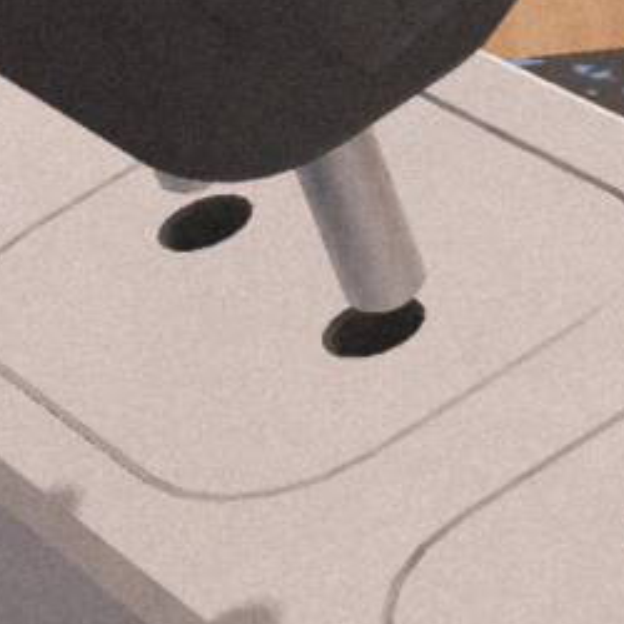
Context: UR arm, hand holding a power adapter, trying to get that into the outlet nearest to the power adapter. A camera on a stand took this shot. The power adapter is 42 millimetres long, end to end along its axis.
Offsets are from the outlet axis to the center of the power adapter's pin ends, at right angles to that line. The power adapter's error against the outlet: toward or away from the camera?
Toward

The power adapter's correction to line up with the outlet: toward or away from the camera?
Away

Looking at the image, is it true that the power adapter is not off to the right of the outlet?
No

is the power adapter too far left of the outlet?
no

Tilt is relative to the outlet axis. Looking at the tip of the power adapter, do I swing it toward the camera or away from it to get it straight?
Toward
